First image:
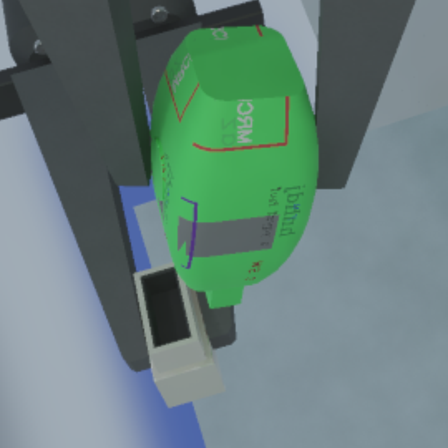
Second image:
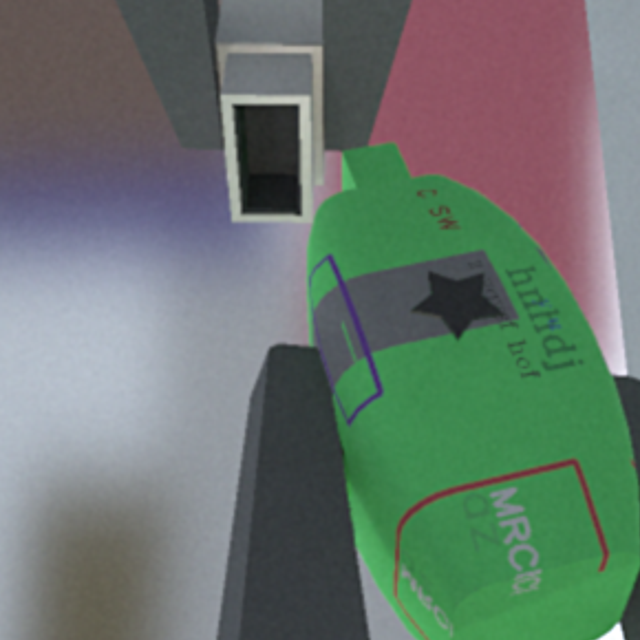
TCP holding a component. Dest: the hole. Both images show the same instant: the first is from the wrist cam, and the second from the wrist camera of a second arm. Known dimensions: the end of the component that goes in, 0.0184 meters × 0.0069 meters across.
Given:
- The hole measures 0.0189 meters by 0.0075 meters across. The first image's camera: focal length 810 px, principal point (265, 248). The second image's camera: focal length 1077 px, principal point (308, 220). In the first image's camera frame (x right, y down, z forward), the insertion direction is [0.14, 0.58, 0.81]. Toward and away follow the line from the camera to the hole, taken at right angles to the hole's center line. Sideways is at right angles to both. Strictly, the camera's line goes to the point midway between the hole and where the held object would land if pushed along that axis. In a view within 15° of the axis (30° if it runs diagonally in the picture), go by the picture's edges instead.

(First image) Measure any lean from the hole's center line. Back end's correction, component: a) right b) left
b
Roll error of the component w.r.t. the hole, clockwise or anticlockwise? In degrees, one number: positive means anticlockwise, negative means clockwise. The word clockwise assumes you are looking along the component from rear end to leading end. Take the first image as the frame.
1.1
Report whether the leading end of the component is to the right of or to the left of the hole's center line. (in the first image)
Right
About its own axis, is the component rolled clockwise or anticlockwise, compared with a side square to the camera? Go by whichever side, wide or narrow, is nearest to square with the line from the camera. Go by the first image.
Anticlockwise
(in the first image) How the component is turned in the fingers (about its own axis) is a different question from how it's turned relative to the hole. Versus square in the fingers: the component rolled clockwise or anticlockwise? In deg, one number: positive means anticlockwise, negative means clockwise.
17.1
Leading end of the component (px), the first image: (215, 275)
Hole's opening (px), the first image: (165, 305)
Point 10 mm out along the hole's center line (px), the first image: (154, 282)
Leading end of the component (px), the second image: (366, 197)
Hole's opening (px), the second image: (268, 162)
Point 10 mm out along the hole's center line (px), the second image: (263, 214)
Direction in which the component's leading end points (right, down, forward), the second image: [-0.24, -0.68, 0.69]
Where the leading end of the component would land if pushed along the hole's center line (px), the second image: (366, 164)
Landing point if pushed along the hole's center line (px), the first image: (220, 290)
